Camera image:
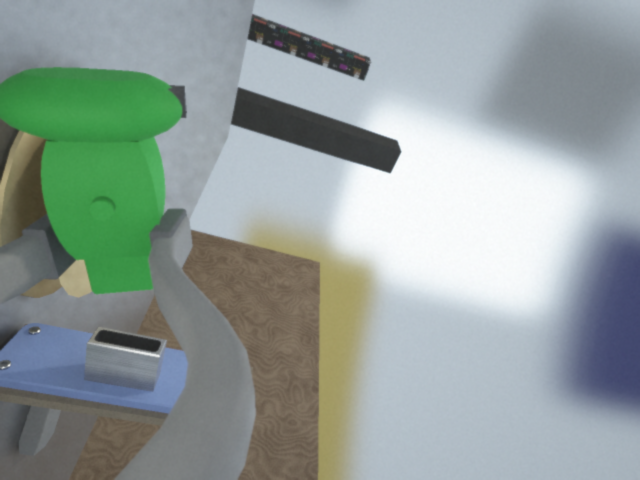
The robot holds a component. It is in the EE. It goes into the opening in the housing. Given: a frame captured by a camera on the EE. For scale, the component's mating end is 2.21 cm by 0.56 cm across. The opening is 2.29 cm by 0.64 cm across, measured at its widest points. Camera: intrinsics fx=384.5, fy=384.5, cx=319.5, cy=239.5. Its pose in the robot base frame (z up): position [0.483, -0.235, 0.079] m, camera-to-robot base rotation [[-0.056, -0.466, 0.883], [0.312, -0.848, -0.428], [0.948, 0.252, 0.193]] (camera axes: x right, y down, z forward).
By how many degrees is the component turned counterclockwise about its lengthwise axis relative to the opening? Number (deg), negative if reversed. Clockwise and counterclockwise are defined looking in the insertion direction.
12
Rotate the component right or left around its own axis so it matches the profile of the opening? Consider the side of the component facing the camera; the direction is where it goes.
Left
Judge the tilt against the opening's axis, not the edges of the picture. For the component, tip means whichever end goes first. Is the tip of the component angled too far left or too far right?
Too far right
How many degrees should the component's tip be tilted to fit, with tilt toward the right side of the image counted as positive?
-13°
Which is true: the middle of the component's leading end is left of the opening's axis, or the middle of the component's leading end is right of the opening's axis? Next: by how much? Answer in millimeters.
Left, 1.5 mm
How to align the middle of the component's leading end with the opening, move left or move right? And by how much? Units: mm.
Right, 1.5 mm
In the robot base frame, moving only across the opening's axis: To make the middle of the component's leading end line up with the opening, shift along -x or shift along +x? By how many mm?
+x, 6.8 mm
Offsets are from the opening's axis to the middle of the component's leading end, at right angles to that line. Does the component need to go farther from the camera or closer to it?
Farther from the camera, by 6.7 mm.
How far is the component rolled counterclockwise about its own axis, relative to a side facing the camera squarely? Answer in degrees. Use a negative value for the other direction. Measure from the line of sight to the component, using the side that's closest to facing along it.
-13
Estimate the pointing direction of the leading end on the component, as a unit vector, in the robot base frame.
[0.03, -0.97, 0.23]
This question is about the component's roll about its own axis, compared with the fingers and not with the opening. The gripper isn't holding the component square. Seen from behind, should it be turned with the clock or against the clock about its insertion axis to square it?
It should be turned with the clock.
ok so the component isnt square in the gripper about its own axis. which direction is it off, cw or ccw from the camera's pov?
ccw
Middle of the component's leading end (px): [131, 286]
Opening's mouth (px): [128, 340]
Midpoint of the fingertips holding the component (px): [126, 229]
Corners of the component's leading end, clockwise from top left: [97, 284], [165, 279], [164, 288], [93, 294]
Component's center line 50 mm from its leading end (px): [102, 133]
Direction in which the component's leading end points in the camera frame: [-0.08, 0.87, 0.48]
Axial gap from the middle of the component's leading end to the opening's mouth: 30.7 mm
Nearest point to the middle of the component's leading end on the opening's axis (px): [137, 275]
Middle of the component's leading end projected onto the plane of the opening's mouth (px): [122, 354]
